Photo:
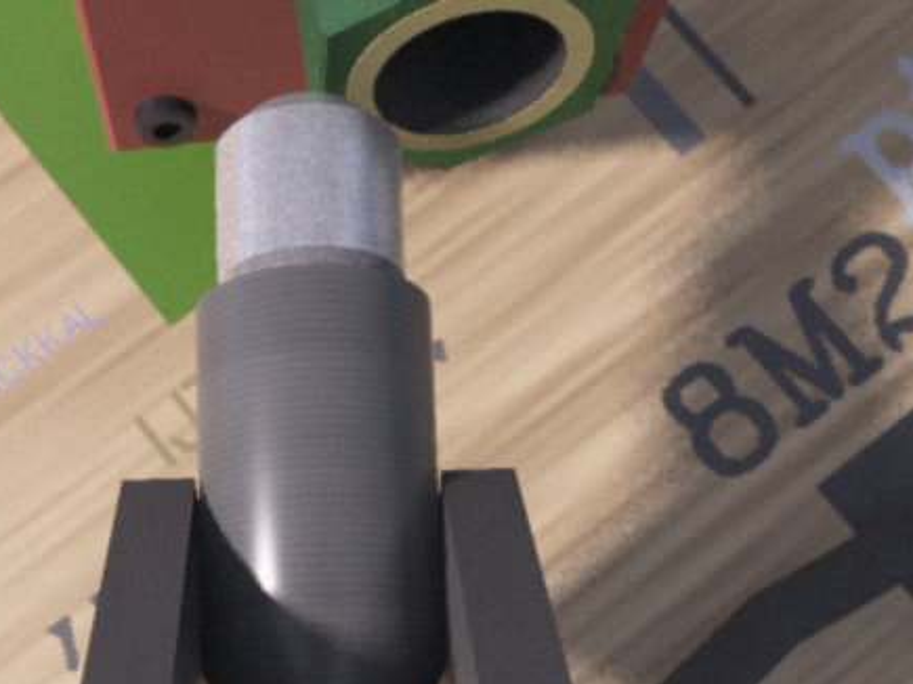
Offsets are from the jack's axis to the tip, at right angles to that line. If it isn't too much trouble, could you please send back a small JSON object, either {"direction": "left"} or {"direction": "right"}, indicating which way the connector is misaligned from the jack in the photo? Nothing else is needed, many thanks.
{"direction": "left"}
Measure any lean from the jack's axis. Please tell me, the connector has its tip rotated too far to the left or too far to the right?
Too far to the right.
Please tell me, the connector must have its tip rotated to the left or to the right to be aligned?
To the left.
